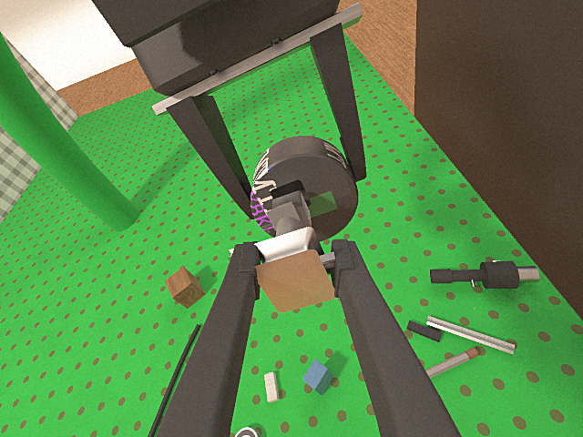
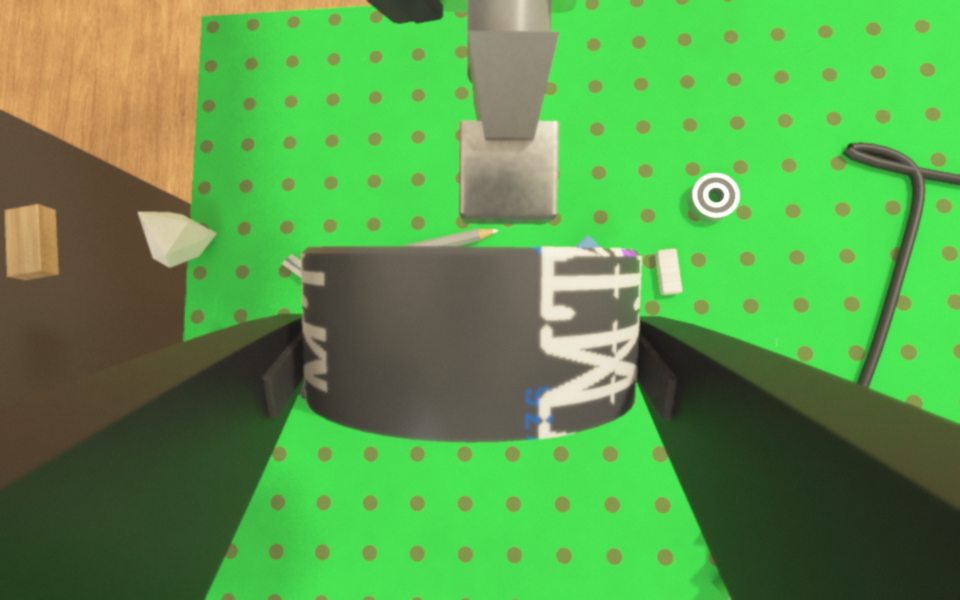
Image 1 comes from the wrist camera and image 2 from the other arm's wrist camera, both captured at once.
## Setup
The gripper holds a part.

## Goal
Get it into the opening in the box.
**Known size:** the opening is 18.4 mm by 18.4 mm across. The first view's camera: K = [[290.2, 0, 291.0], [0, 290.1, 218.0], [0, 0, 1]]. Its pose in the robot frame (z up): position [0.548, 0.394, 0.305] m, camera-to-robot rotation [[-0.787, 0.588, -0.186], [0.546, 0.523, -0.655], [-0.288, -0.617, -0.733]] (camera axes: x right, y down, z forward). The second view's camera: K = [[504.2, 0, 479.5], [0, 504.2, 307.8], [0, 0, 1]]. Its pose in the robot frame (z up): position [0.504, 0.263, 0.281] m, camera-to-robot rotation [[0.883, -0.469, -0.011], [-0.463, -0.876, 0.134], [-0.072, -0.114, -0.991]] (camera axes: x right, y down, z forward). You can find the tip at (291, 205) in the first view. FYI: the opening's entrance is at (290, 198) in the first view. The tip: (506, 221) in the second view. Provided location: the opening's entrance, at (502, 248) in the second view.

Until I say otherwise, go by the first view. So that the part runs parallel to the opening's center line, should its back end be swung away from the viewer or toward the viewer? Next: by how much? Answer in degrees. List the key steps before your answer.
Tip at (291, 205)
50 mm back along its center line: (295, 274)
If it were straight, that would be at (295, 274)
The difference has a component of 0.1 px away from the viewer
At about 1.7 px/mm, that's 0.1 / 1.7 = 0.1 mm
Its back end leans asin(0.1 / 50) = 0° that way
Final answer: 0°
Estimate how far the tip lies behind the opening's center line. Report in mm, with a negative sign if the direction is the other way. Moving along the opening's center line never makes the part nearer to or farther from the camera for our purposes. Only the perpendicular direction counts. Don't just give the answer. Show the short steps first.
The first view: tip at (291, 205), opening at (290, 198)
The second view: tip at (506, 221), opening at (502, 248)
Let g be the gap along the axis, d the offset away from the first view's camera, and s the offset to the right in the first view
s ≈ 0.1 mm
In the first view it looks 4.3 mm out along the axis: 0.53 g + 0.85 d = 4.3
In the second view it looks 4.7 mm out along the axis: 1.0 g - 0.01 d = 4.7
Solving: g = 4.7 mm, d = 2.1 mm
Final answer: 2.1
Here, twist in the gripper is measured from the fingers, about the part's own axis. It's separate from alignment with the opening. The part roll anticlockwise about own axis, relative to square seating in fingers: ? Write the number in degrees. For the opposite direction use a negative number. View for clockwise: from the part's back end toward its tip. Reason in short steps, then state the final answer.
Across its tip, its midline runs from (278, 210) to (304, 201)
Square in the fingers, that would run from (277, 206) to (305, 205)
So it's rolled about 21° anticlockwise
Final answer: 21
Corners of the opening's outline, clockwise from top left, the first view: (268, 190), (300, 178), (312, 205), (282, 215)
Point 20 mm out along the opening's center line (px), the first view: (291, 219)
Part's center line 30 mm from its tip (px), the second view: (508, 44)
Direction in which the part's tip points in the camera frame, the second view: [-0.01, 0.99, 0.10]
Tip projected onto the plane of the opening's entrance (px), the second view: (505, 248)
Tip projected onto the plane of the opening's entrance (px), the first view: (291, 201)
